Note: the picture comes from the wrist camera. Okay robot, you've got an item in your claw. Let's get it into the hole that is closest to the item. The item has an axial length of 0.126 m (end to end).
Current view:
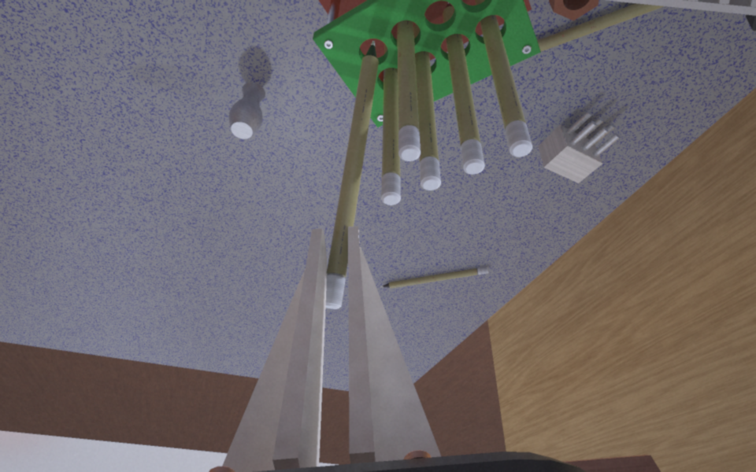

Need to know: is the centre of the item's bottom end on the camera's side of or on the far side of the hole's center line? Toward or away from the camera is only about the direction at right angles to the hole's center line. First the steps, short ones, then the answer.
Leading end at (373, 41), hole at (373, 52)
Gap along the axis ≈ 0.3 mm
Pushed straight in, it lands at (373, 41)
Its miss has a component of 11.2 px towards the camera
Scale that way ≈ 1.98 px/mm
Offset = 11.2 / 1.98 = 5.7 mm
Answer: Camera's side
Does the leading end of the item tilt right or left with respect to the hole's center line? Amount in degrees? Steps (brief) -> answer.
Leading end at (373, 41)
50 mm back along its center line: (358, 133)
If it were straight, that would be at (370, 107)
The difference has a component of 10.8 px left
At about 2.4 px/mm, that's 10.8 / 2.4 = 4.5 mm
Its back end leans asin(4.5 / 50) = 5° that way, so its leading end points right
Answer: 5 degrees right
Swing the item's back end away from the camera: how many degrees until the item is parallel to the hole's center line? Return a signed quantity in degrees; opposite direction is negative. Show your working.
Leading end at (373, 41)
50 mm back along its center line: (358, 133)
If it were straight, that would be at (370, 107)
The difference has a component of 31.5 px away from the camera
At about 1.95 px/mm, that's 31.5 / 1.95 = 16.2 mm
Its back end leans asin(16.2 / 50) = 19° that way, so its leading end points towards the camera
Answer: -19
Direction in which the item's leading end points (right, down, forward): [0.12, -0.94, 0.33]
